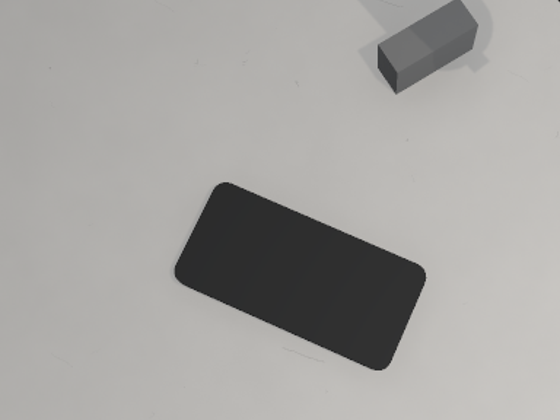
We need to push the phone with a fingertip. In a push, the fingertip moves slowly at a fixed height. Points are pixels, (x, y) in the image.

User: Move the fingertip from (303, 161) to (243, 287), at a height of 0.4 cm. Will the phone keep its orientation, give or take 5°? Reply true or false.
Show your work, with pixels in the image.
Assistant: In the image, it goes mostly down.
The center of mass is at (300, 274).
The push's line passes left of the center of mass.
Pushing down, left of the center of mass, turns it counterclockwise.
Answer: false
